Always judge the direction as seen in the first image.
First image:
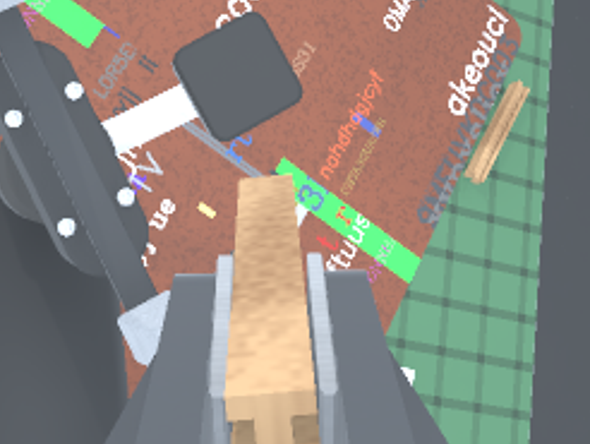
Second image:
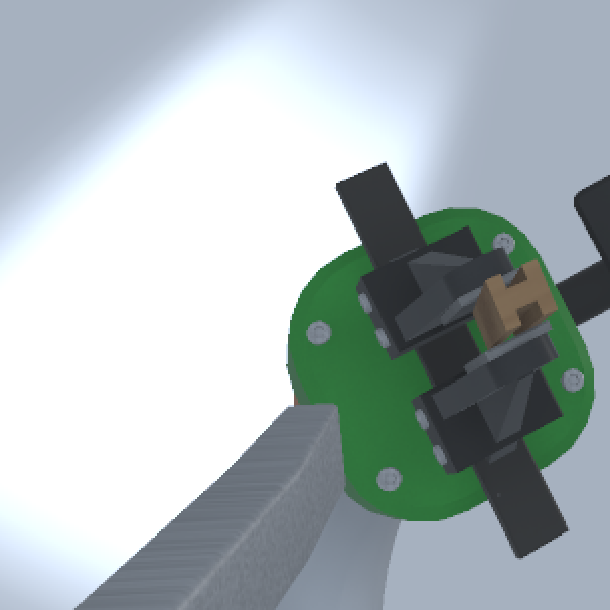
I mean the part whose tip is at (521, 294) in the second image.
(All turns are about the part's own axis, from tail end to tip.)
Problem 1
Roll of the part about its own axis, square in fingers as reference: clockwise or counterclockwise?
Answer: Counterclockwise
